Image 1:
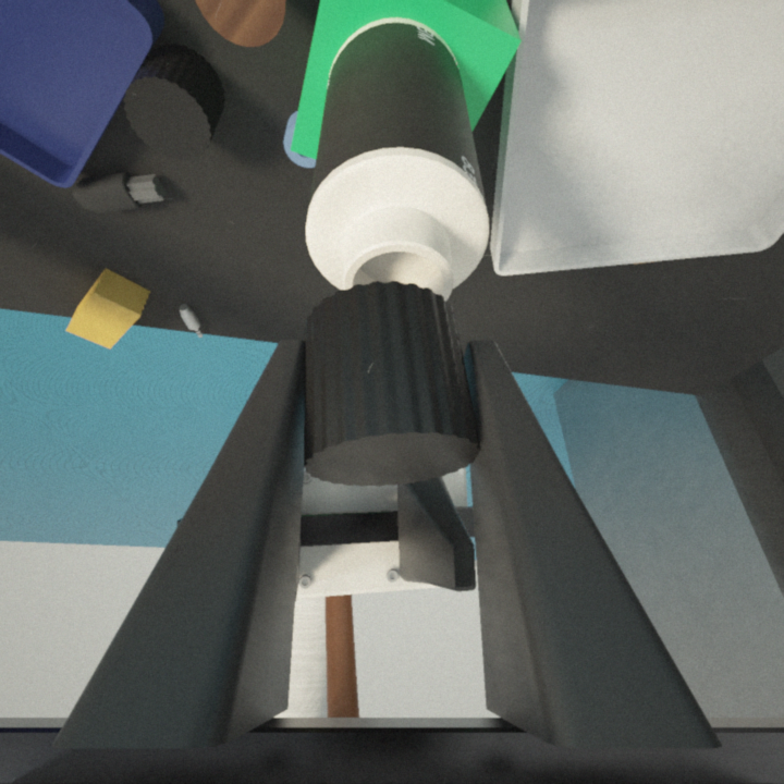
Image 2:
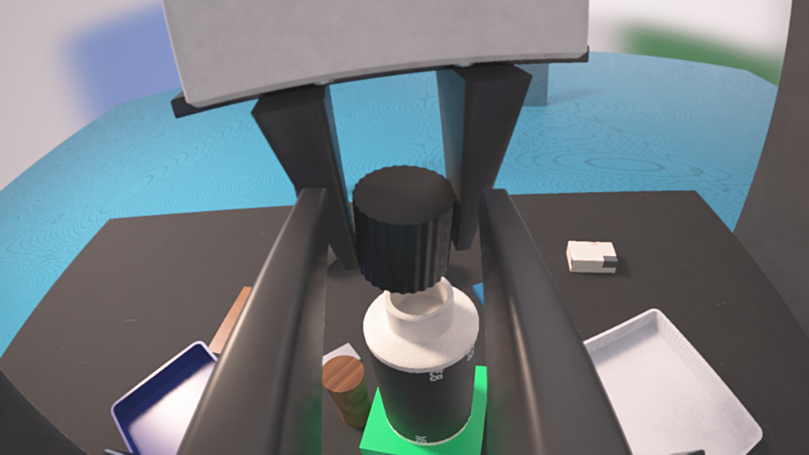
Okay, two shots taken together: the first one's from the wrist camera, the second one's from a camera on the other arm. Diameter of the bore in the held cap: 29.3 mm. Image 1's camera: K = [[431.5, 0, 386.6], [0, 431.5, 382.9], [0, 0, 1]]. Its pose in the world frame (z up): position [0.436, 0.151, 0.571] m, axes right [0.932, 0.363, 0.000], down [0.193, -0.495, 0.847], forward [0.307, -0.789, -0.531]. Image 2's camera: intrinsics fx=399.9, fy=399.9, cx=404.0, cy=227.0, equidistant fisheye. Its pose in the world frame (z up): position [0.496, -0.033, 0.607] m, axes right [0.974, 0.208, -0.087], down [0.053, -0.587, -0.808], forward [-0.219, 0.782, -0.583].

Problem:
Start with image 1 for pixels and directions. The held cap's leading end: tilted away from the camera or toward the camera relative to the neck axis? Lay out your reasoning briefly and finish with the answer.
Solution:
If it were straight, the held cap would be seen about 51° from end-on
It's seen about 56° from end-on
Its tail end leans 56 - 51 = 5° away from the camera, so its leading end points toward the camera
So: toward
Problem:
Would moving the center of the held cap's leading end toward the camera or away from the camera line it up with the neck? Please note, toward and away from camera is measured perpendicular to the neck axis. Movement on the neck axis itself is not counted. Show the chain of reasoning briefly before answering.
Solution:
Image 1: leading end at (380, 330), neck at (397, 287)
Image 2: leading end at (403, 259), neck at (418, 293)
Let g be the gap along the axis, d the offset away from image 1's camera, and s the offset to the right in image 1
s ≈ -4.2 mm
In image 1 it looks 9.7 mm out along the axis: 0.71 g + 0.7 d + 0.02 s = 9.7
In image 2 it looks 13.4 mm out along the axis: 0.7 g - 0.71 d + 0.09 s = 13.4
Solving: g = 16.7 mm, d = -3.0 mm
So: away
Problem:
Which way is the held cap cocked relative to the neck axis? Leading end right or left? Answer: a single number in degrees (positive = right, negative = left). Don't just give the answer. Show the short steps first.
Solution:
Leading end at (380, 330)
30 mm back along its center line: (392, 456)
If it were straight, that would be at (379, 452)
The difference has a component of 12.8 px right
At about 5.09 px/mm, that's 12.8 / 5.09 = 2.5 mm
Its tail end leans asin(2.5 / 30) = 5° that way, so its leading end points left
So: -5
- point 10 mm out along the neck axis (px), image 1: (398, 317)
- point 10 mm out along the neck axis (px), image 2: (416, 275)
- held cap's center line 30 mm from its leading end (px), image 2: (404, 195)
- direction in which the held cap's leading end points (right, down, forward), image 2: [-0.01, 0.76, 0.64]
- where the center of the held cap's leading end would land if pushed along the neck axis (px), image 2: (406, 290)
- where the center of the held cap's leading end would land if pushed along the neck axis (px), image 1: (381, 279)
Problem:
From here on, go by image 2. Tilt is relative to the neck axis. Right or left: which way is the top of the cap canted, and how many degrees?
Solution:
Right, 5 degrees
